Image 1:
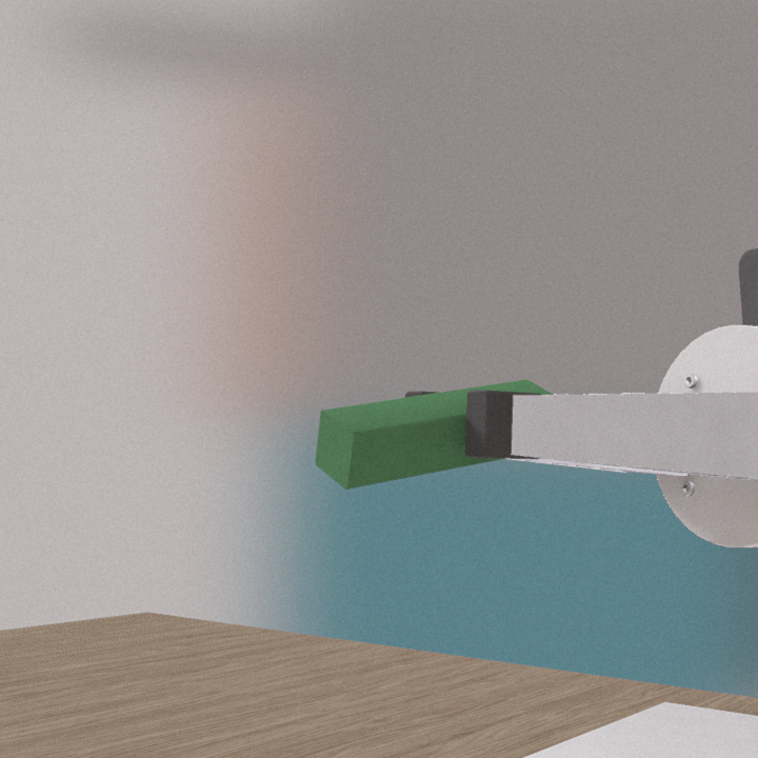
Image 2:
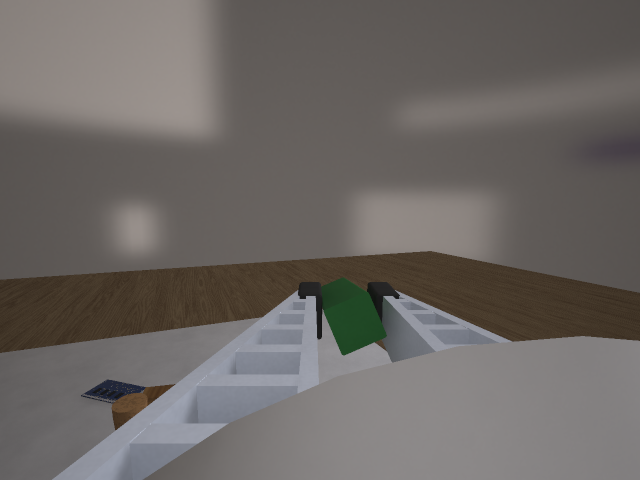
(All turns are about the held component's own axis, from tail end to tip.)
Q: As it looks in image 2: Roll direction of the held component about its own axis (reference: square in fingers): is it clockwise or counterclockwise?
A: Counterclockwise

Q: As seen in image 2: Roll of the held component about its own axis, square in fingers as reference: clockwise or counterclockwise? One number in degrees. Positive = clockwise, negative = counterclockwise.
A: -23
